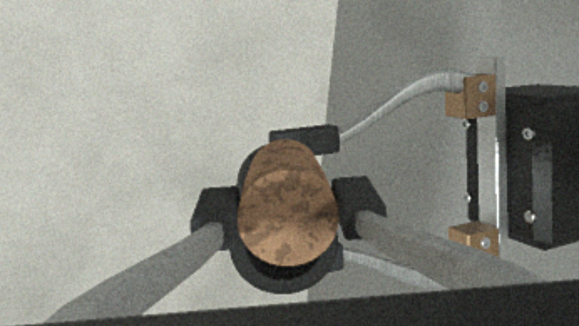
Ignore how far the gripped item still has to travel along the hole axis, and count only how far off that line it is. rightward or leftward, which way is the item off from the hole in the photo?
rightward
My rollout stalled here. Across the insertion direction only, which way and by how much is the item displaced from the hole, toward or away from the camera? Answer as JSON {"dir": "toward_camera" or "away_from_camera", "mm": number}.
{"dir": "toward_camera", "mm": 25}
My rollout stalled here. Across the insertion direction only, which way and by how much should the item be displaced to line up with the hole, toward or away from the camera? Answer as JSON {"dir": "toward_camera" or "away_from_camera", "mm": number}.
{"dir": "away_from_camera", "mm": 25}
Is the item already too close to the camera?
Yes
